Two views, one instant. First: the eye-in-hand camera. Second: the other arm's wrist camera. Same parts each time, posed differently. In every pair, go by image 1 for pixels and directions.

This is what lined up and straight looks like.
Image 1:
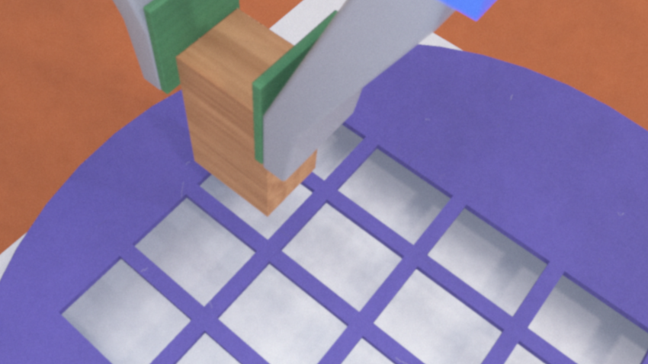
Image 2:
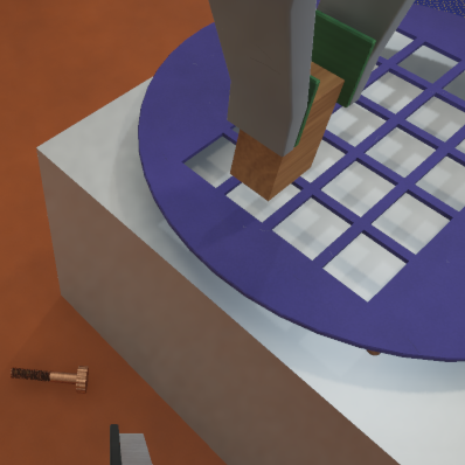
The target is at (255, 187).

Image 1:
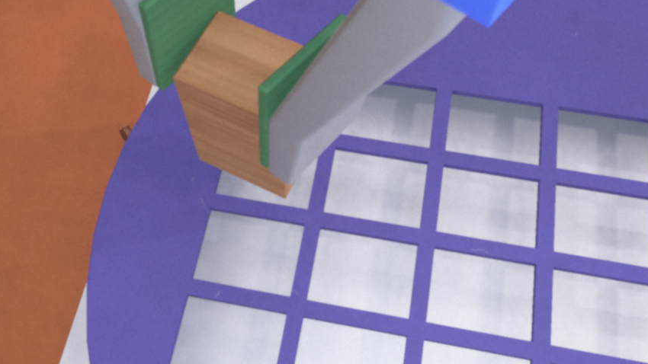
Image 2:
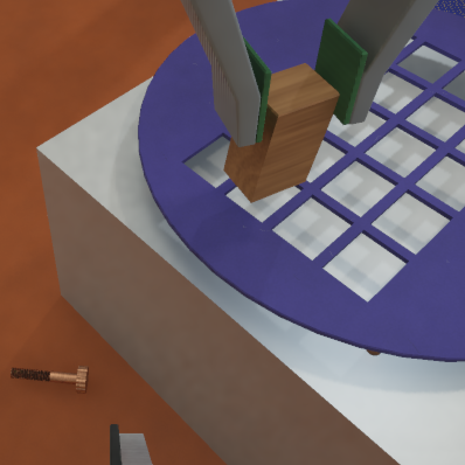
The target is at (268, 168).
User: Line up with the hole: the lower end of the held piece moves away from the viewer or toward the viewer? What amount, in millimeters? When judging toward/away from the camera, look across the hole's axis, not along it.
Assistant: 1.4 mm toward
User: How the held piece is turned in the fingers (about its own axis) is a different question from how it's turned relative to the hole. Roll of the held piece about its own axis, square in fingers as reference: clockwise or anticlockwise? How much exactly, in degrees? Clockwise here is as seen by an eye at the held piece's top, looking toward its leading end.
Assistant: 13° anticlockwise
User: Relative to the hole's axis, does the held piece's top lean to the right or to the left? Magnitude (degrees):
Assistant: 2° right
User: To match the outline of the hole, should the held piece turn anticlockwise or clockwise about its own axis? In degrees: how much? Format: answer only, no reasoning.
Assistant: 15° anticlockwise
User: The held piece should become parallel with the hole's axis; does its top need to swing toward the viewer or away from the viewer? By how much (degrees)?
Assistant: 1° away
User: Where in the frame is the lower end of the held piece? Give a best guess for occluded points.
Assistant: (259, 150)
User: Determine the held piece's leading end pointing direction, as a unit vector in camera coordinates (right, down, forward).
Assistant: [0.00, 0.43, 0.91]
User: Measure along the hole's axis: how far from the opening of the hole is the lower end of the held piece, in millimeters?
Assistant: 8.4 mm

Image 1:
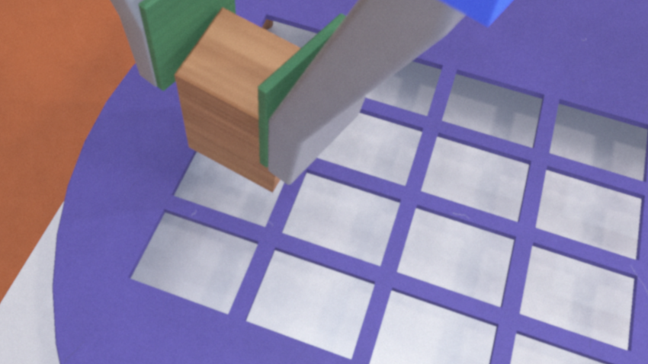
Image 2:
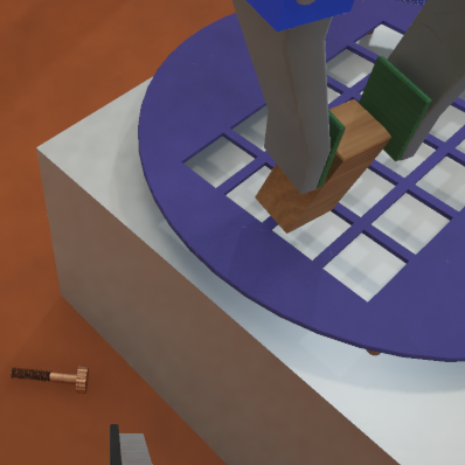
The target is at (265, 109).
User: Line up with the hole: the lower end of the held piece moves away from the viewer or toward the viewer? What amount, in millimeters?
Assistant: 11.4 mm away
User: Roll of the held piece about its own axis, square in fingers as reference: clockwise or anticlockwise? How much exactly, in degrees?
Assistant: 11° anticlockwise
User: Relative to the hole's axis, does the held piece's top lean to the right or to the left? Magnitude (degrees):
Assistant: 2° right
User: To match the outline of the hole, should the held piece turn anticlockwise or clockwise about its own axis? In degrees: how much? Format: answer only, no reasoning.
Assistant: 8° anticlockwise
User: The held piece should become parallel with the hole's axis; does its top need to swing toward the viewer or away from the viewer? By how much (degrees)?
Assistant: 11° away
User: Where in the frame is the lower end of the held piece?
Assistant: (248, 141)
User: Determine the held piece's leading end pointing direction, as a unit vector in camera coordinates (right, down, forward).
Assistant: [-0.09, 0.36, 0.93]
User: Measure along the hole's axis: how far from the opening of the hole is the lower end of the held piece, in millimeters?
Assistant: 2.8 mm
